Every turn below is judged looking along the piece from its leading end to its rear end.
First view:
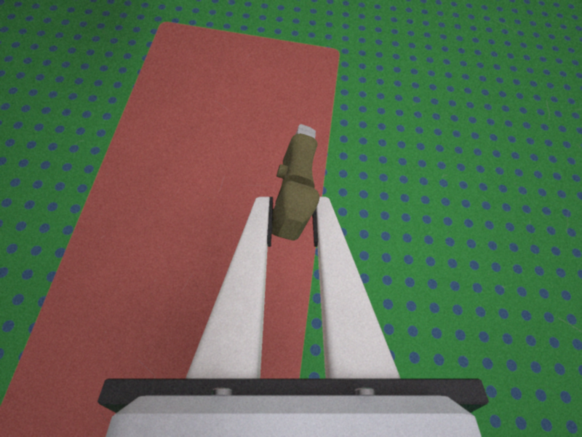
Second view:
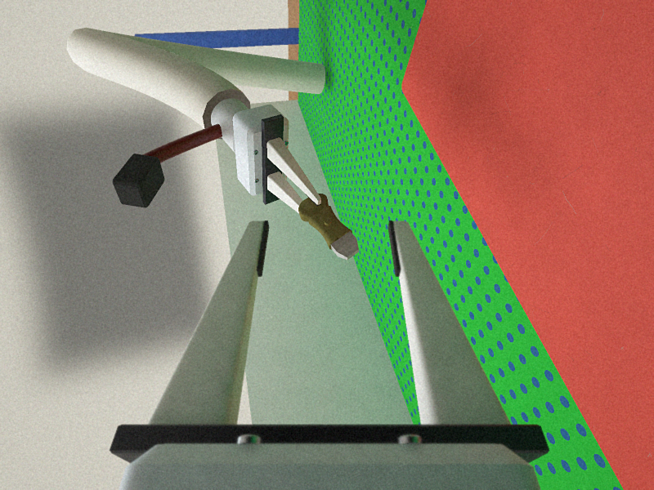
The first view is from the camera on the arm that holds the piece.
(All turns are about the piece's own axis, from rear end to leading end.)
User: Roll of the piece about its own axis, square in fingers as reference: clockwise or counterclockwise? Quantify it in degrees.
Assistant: Counterclockwise, 18°

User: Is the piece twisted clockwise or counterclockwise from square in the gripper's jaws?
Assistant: Counterclockwise
